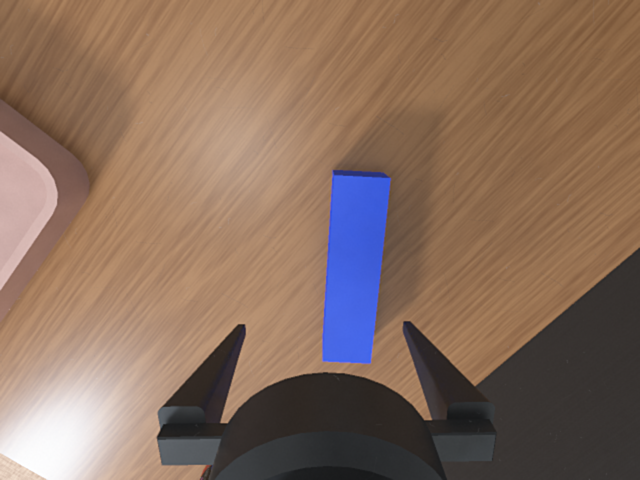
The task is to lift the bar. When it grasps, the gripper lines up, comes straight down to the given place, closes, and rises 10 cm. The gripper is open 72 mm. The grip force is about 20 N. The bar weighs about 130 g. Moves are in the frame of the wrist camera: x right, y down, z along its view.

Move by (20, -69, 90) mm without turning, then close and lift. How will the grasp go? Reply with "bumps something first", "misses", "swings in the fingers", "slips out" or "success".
success
